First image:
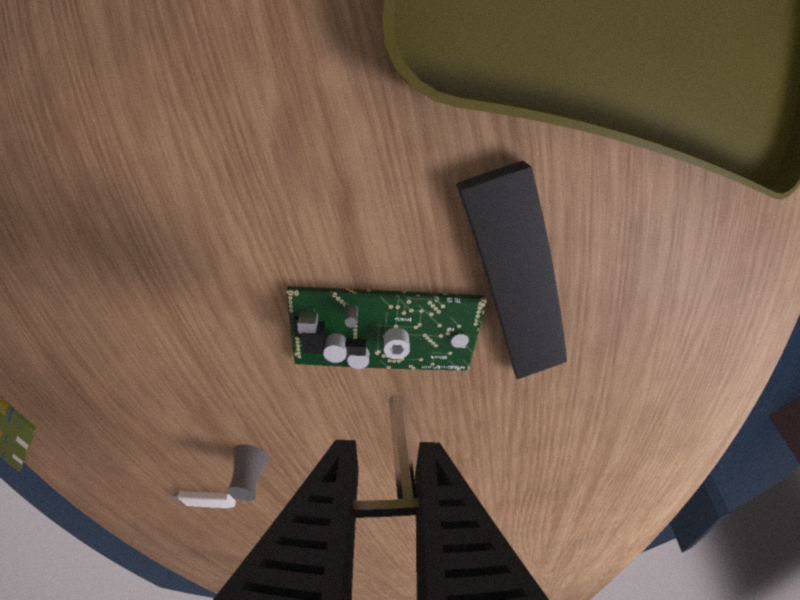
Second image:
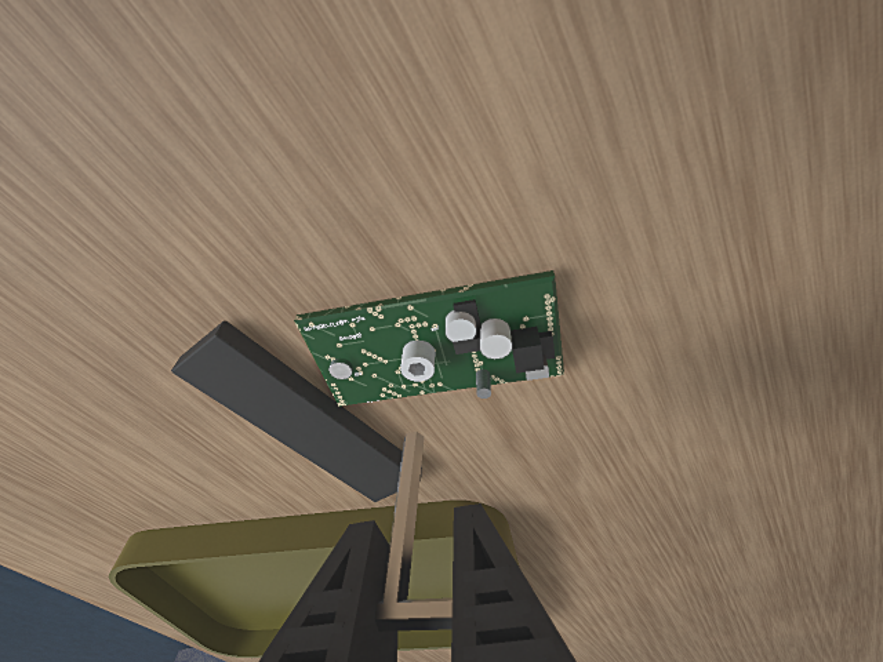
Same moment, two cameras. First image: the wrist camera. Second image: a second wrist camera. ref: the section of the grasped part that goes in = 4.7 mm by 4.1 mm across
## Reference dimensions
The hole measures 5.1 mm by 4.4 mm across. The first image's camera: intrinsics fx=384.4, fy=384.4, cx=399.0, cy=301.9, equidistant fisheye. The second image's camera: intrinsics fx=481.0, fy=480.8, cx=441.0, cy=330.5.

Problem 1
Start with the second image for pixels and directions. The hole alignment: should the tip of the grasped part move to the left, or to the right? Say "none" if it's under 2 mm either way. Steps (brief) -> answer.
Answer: Tip at (414, 436), hole at (417, 369)
Gap along the axis ≈ 21.9 mm
Pushed straight in, it lands at (420, 368)
Its miss has a component of 3.0 px to the right
Scale that way ≈ 3.87 px/mm
Offset = 3.0 / 3.87 = 0.8 mm
Answer: none
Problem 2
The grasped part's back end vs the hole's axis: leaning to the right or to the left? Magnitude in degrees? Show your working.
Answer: Tip at (414, 436)
30 mm back along its center line: (397, 577)
If it were straight, that would be at (402, 573)
The difference has a component of 4.3 px to the left
At about 5.69 px/mm, that's 4.3 / 5.69 = 0.8 mm
Its back end leans asin(0.8 / 30) = 2° that way, so its tip points to the right
Answer: left, 2 degrees
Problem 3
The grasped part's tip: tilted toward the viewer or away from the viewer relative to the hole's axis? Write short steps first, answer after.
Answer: If it were straight, the grasped part would be seen about 52° from end-on
It's seen about 55° from end-on
Its back end leans 55 - 52 = 3° away from the viewer, so its tip points toward the viewer
Answer: toward
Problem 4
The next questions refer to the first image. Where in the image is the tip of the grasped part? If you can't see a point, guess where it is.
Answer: (396, 398)
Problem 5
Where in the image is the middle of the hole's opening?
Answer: (396, 349)
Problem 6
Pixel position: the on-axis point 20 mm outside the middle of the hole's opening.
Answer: (399, 393)
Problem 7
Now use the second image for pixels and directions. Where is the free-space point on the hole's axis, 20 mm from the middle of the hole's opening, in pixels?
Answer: (411, 430)
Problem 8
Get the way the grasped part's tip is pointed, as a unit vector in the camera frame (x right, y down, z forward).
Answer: [0.06, -0.67, 0.74]
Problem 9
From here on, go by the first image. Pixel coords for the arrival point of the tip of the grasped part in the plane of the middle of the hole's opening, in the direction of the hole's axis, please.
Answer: (394, 349)
